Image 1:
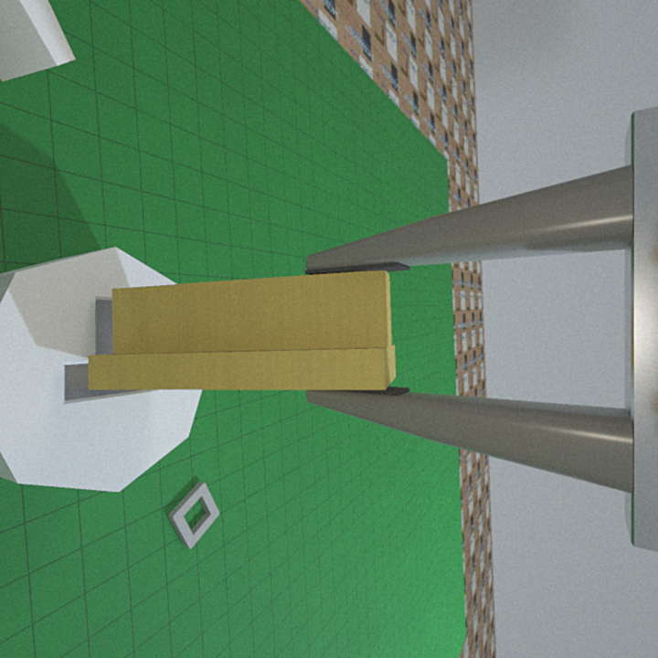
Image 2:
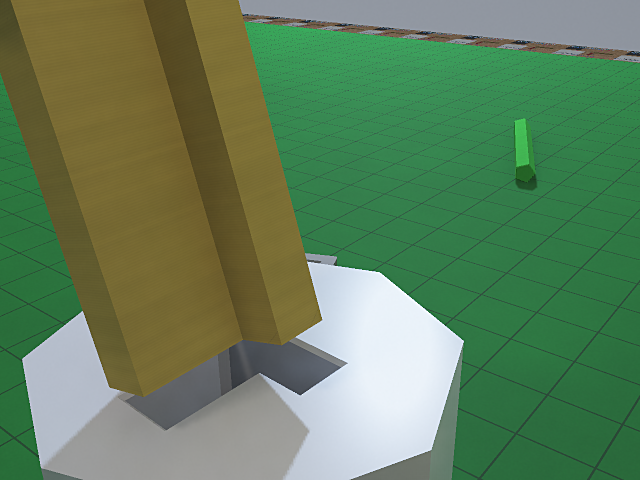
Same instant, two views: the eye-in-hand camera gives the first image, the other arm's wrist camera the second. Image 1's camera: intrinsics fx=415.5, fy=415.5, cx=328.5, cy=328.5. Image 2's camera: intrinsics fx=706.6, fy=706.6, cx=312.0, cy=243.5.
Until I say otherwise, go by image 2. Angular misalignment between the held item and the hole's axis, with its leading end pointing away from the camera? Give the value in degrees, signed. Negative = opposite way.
-14
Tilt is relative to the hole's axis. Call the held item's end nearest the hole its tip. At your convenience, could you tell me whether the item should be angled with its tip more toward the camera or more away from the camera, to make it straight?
Away
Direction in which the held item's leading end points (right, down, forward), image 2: [0.24, 0.94, 0.23]
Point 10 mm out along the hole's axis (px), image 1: (130, 347)
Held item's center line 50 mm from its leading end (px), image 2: (125, 104)
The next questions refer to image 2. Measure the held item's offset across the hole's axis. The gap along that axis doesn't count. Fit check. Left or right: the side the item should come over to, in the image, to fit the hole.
Right
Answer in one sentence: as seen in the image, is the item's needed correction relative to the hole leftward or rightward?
Its needed correction is rightward.
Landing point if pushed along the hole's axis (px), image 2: (203, 377)
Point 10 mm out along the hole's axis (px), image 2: (213, 327)
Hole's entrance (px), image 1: (115, 347)
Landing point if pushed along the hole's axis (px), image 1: (114, 337)
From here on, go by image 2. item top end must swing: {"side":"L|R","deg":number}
{"side":"R","deg":11}
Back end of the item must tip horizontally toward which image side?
Right
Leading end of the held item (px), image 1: (124, 336)
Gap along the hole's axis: 7 mm
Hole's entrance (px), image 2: (217, 368)
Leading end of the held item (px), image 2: (200, 350)
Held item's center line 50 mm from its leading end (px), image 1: (245, 332)
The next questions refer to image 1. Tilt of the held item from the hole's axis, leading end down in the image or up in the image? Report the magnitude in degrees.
Down, 1°
